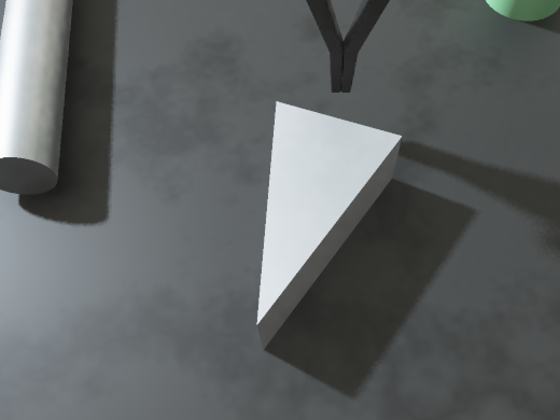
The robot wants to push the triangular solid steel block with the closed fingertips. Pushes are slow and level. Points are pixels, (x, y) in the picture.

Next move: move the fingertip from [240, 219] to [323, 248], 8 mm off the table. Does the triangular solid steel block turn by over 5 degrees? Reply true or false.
true

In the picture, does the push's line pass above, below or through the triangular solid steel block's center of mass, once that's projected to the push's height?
Below it

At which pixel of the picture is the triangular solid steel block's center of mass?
[313, 200]
